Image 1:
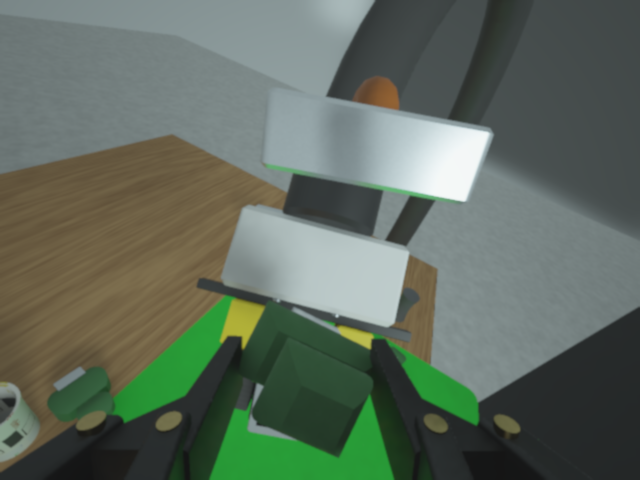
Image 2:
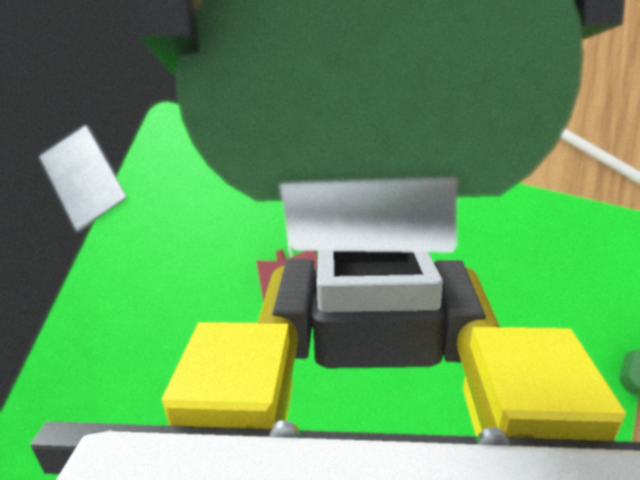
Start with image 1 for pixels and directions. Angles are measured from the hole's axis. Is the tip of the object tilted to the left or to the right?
The tip is tilted to the left.
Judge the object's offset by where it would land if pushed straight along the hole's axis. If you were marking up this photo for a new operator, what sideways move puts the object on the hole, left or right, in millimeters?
Left, 6.4 mm
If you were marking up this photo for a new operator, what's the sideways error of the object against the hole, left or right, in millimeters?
Right, 6.4 mm
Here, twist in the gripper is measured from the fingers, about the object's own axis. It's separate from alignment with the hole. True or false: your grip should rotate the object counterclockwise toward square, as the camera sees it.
True
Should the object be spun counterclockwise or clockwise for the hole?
Counterclockwise
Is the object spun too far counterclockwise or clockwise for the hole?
Clockwise
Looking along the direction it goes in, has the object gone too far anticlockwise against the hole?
No
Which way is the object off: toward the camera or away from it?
Toward the camera, 45.7 mm.
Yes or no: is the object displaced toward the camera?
Yes
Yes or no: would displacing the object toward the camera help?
No
